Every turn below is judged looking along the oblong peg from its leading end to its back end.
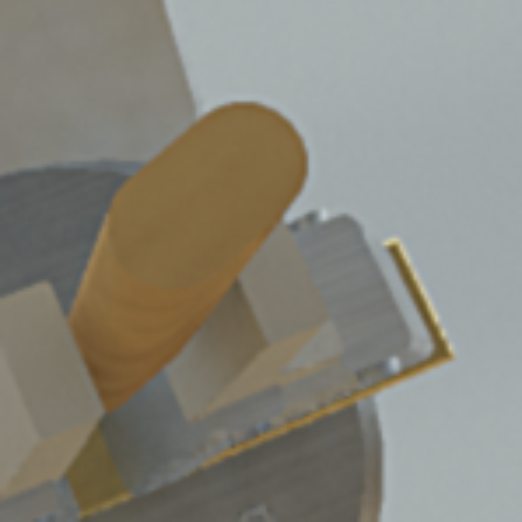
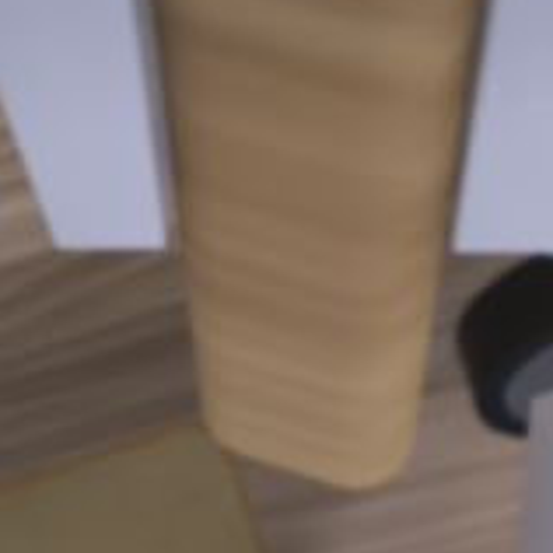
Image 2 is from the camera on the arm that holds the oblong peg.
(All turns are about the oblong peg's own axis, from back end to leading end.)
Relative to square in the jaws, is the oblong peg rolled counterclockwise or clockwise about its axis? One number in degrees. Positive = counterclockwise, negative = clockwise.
19
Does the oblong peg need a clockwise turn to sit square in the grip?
yes
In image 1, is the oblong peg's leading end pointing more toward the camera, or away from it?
toward
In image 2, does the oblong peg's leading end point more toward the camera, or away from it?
away
